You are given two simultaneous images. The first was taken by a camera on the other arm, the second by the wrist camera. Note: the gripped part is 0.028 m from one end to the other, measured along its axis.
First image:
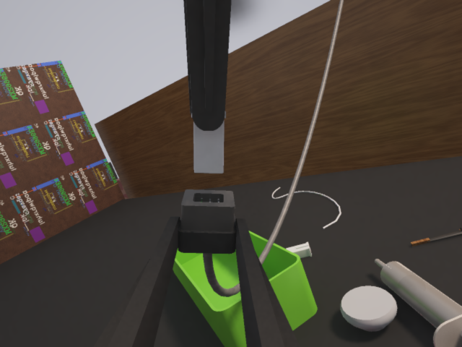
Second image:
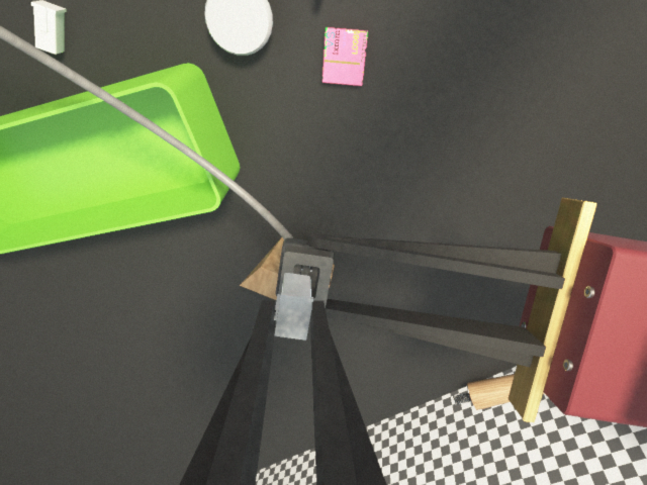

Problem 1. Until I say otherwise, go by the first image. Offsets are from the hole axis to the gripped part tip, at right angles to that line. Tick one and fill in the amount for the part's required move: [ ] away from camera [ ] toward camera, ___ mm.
Toward camera, 4.2 mm
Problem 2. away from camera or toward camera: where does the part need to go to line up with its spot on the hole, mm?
toward camera, 4.2 mm
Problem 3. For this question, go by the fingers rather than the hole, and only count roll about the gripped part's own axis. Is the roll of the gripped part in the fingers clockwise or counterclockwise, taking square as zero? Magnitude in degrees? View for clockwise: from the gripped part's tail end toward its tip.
8° clockwise
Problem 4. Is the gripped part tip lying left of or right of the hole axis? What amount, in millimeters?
0.3 mm left
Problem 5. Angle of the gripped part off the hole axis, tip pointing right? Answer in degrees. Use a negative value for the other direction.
2
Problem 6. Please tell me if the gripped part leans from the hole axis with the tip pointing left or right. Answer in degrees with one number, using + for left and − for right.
-2
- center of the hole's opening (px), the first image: [208, 197]
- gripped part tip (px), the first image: [209, 170]
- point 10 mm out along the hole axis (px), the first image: [209, 178]
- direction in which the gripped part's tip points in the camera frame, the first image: [-0.02, 0.96, 0.29]
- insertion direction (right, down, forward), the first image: [-0.05, 0.96, 0.29]
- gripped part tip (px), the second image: [295, 290]
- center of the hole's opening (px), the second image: [305, 281]
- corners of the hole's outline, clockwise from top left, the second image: [294, 263], [320, 267], [315, 299], [289, 295]
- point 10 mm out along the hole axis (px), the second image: [305, 288]
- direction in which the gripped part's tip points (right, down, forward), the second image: [-0.05, -0.23, 0.97]
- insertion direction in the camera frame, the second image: [-0.05, -0.20, 0.98]
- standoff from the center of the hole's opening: 12.8 mm
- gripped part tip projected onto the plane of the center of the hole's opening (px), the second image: [295, 281]
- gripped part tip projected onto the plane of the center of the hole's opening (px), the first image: [208, 194]
